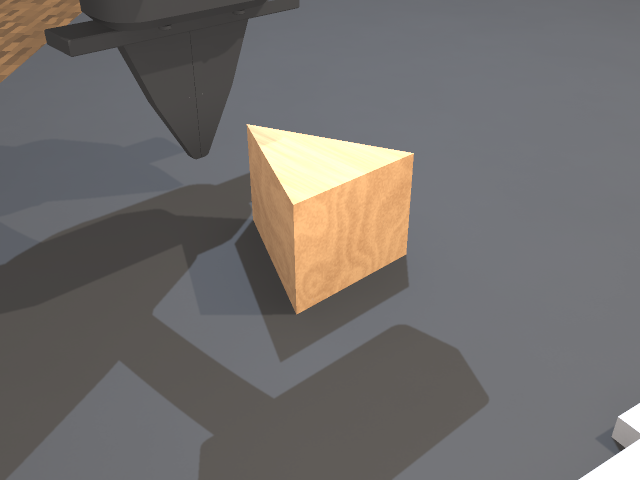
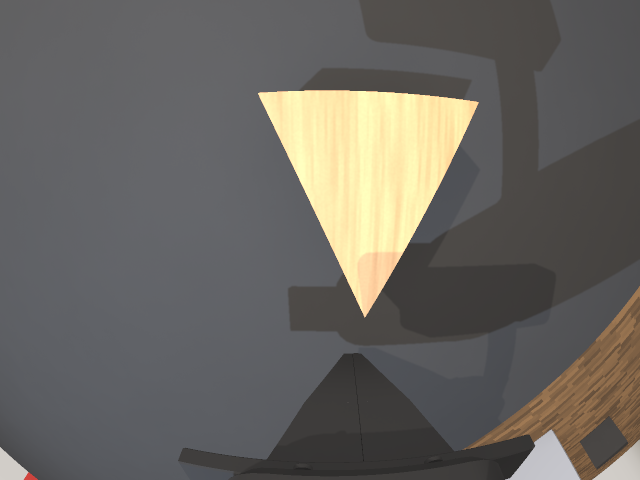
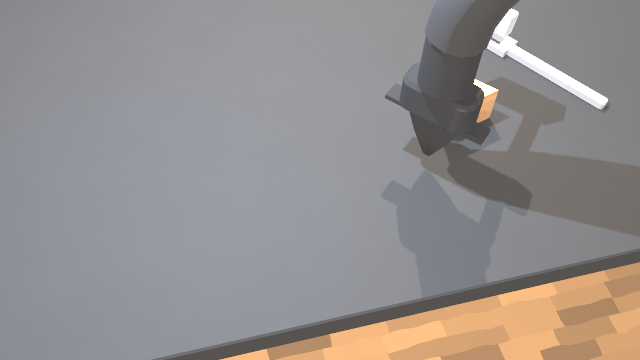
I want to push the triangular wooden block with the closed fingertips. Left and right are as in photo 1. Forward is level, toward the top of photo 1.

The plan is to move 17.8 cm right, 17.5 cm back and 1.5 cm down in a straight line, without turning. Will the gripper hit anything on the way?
Yes
